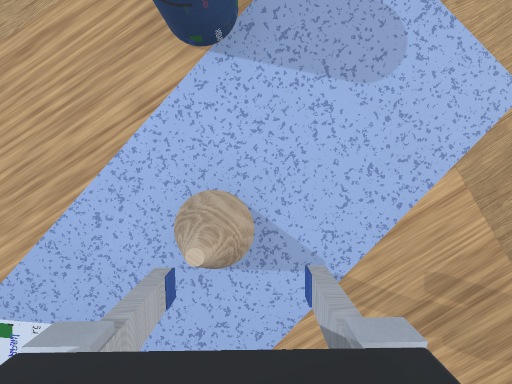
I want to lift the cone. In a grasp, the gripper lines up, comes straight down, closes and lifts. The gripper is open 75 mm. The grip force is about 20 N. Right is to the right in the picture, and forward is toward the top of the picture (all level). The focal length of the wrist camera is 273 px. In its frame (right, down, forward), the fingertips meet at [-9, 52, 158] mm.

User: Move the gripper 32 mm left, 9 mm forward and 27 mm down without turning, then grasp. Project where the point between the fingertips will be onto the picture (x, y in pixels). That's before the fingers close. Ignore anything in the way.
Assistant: [195, 252]

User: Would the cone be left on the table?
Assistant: No
